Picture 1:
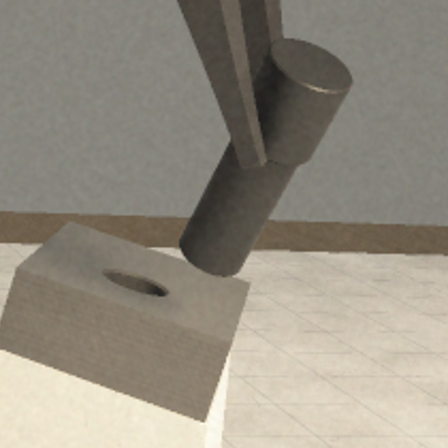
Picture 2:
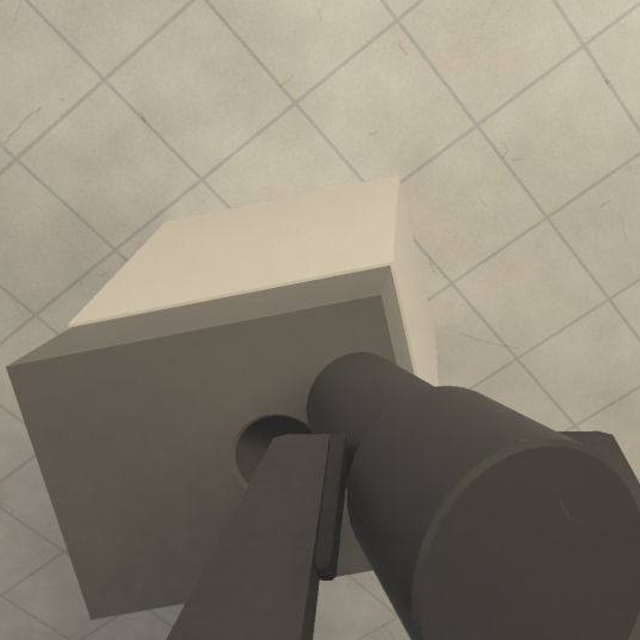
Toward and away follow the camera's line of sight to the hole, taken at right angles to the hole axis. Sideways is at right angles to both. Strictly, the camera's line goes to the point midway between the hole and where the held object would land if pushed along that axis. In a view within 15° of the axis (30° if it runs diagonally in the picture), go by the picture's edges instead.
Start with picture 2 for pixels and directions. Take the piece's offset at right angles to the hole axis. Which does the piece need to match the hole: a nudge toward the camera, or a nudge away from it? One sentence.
It needs a nudge away from the camera.
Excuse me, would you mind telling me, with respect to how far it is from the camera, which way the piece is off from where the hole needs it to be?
Too near the camera
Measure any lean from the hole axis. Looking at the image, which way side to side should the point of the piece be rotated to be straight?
Right
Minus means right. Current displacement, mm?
-11.1 mm
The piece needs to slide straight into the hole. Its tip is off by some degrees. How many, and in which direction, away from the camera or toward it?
20.2 degrees, away from the camera.
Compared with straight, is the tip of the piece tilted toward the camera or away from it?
The tip is tilted 20.2° away from the camera.
